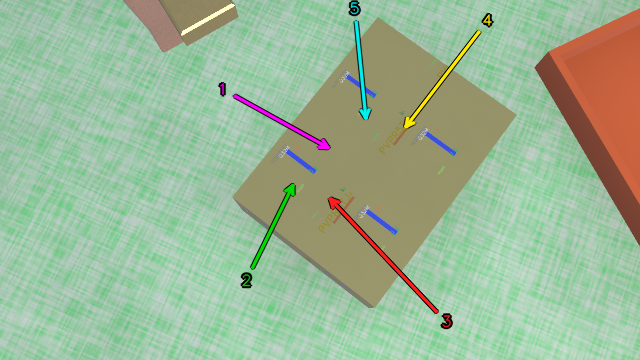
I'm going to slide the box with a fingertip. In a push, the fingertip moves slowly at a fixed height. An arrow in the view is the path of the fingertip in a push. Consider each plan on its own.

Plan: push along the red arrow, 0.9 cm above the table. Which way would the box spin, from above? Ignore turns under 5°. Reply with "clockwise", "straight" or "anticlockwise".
clockwise

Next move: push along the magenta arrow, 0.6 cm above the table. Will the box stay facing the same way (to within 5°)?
Yes.
